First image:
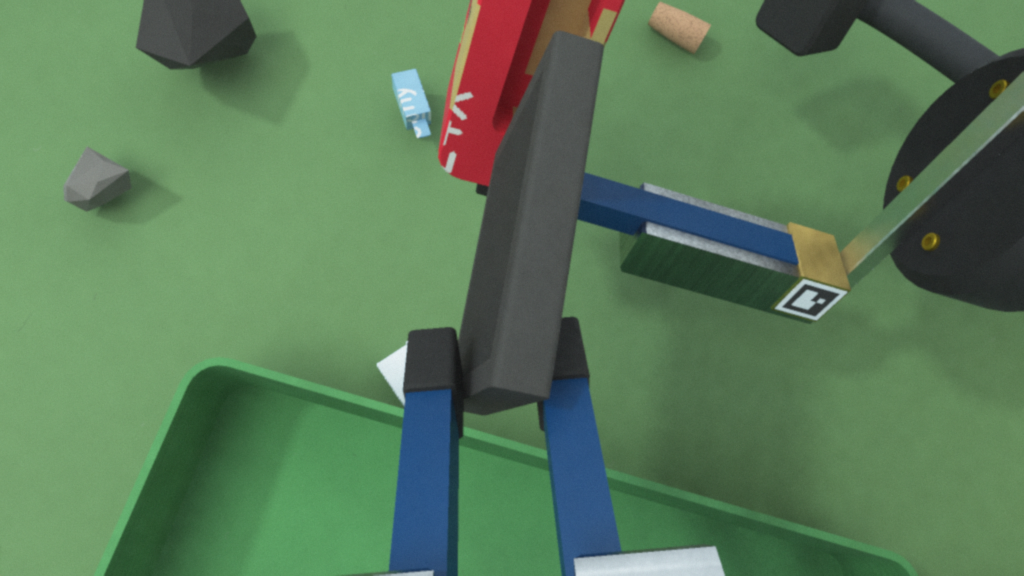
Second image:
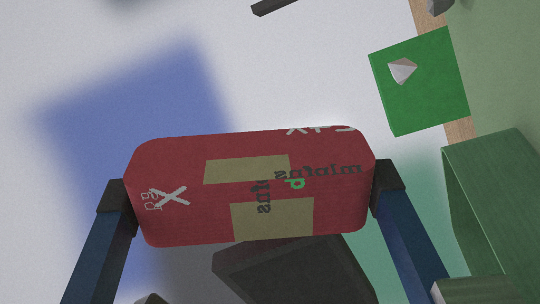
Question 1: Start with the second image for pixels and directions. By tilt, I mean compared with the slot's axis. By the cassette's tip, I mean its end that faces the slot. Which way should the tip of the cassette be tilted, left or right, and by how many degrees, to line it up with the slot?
Right, 25 degrees

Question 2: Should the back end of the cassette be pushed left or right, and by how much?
Left, 25°

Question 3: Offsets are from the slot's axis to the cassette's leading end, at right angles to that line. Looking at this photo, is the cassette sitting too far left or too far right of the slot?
It's sitting too far right.

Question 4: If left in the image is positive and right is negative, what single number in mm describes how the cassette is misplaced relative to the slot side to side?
-10.2 mm

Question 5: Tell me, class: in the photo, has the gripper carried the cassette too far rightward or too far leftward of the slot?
It has carried it too far rightward.
